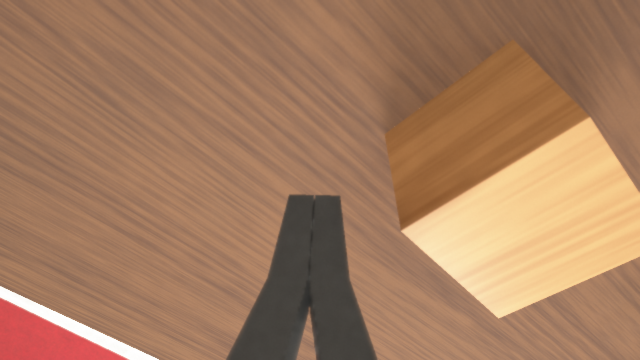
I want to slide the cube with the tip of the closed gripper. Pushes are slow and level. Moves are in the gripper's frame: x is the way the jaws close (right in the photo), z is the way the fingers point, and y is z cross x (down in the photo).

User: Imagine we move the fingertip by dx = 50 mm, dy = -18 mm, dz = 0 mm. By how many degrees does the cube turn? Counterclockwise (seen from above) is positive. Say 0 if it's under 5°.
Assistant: -29
